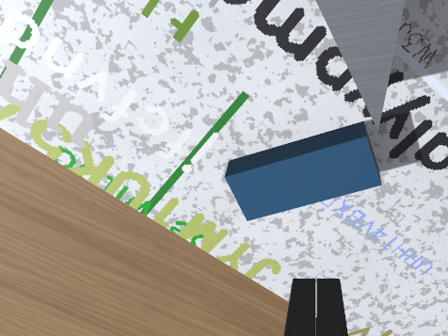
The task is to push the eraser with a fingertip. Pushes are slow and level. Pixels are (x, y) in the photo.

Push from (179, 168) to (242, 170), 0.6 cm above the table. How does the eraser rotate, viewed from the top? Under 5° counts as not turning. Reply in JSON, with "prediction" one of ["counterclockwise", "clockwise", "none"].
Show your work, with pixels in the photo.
In the photo, it goes mostly right.
The center of mass is at (303, 172).
The push's line passes through the center of mass.
Pushing right, through the center of mass, slides it with almost no turn.
Answer: {"prediction": "none"}
